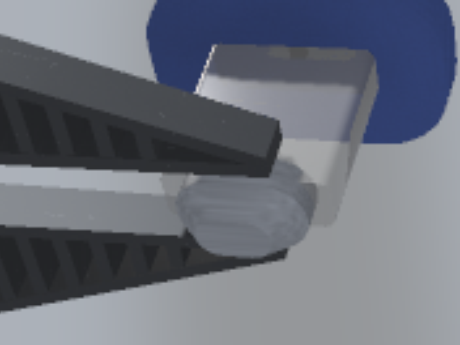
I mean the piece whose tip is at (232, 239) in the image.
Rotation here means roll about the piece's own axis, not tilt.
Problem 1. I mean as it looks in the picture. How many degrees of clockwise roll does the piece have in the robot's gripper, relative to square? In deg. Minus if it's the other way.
0
